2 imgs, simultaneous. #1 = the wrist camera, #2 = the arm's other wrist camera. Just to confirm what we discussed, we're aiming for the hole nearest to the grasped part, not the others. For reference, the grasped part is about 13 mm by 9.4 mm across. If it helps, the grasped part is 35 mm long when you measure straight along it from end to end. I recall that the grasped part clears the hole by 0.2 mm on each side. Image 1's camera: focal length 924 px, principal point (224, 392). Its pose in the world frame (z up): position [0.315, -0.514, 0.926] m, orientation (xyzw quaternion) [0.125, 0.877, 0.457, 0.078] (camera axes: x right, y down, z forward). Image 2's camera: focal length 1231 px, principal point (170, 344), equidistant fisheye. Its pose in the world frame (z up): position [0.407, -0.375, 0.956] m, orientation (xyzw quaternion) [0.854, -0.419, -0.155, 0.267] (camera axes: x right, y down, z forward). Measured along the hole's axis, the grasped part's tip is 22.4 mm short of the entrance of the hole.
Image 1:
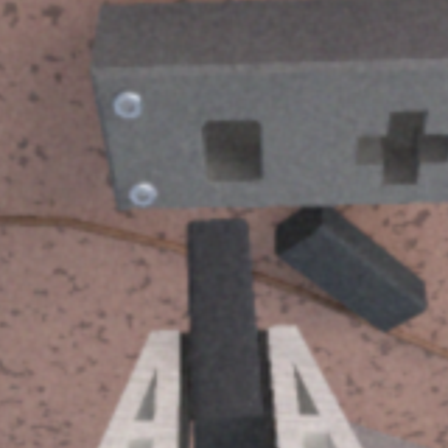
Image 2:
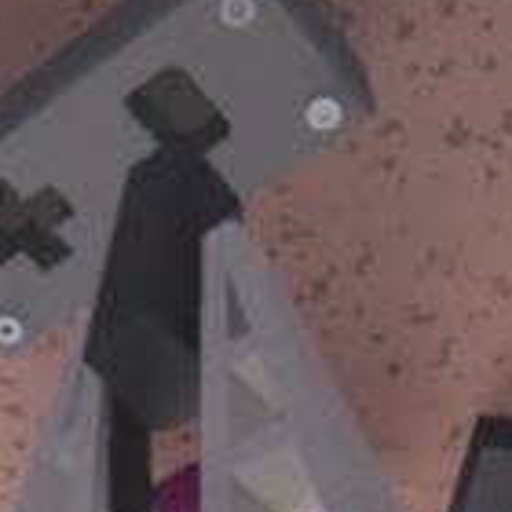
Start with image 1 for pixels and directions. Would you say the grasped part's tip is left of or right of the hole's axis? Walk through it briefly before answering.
Tip at (218, 249), hole at (232, 153)
Gap along the axis ≈ 22.4 mm
Pushed straight in, it lands at (221, 151)
Its miss has a component of 10.4 px left
Scale that way ≈ 5.94 px/mm
Offset = 10.4 / 5.94 = 1.8 mm
Answer: Left

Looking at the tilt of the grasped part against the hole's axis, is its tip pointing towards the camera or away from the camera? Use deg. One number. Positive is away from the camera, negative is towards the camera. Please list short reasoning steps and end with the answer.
If it were straight, the grasped part would be seen about 46° from end-on
It's seen about 47° from end-on
Its rear end leans 47 - 46 = 1° away from the camera, so its tip points towards the camera
Answer: -1

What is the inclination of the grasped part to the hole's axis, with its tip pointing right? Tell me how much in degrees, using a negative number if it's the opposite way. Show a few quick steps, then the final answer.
Tip at (218, 249)
30 mm back along its center line: (227, 411)
If it were straight, that would be at (212, 410)
The difference has a component of 14.8 px right
At about 7.36 px/mm, that's 14.8 / 7.36 = 2.0 mm
Its rear end leans asin(2.0 / 30) = 4° that way, so its tip points left
Answer: -4
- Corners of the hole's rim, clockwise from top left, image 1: (200, 122), (260, 121), (261, 182), (205, 184)
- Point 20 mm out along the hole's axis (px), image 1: (229, 239)
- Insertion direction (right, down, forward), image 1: [0.02, -0.82, 0.57]
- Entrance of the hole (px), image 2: (178, 115)
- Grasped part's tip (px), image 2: (185, 190)
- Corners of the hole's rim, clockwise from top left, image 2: (119, 100), (175, 59), (236, 130), (180, 168)
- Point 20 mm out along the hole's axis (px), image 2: (172, 185)
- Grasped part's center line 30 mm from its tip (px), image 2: (159, 343)
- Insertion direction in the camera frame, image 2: [0.04, -0.59, 0.81]
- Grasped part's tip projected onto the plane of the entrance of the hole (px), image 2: (190, 111)
